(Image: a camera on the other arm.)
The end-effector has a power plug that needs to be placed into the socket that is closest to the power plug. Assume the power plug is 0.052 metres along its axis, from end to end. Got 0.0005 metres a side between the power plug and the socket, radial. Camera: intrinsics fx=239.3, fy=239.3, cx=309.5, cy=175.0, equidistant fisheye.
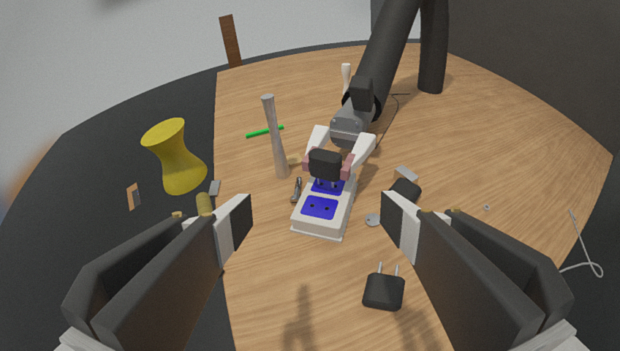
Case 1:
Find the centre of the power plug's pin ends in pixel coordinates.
[325, 185]

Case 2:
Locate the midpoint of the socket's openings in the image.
[328, 185]

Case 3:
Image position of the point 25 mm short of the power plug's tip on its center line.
[325, 170]

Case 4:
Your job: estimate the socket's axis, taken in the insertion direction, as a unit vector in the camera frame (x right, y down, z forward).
[0.09, 0.74, 0.67]

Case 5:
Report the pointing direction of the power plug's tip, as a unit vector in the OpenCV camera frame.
[0.06, 0.74, 0.67]

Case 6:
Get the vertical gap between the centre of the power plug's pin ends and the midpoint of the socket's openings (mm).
3

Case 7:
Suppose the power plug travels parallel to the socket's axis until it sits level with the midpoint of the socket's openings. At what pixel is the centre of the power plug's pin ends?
[325, 186]

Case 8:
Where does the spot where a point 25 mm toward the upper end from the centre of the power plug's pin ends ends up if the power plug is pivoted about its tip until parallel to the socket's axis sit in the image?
[324, 170]

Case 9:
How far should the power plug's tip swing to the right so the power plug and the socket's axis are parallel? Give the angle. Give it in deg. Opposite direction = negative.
2

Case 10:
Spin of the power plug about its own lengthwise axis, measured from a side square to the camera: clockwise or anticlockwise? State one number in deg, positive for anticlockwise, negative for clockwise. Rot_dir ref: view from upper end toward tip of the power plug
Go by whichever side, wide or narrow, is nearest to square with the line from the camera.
-22

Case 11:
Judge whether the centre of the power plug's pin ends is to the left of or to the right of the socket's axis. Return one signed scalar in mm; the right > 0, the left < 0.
-3

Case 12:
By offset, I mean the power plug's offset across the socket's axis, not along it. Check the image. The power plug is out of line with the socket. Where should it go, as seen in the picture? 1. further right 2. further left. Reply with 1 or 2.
1

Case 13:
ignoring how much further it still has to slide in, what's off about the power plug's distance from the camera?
it's too close

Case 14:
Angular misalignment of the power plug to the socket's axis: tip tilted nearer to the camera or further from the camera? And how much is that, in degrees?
0 deg
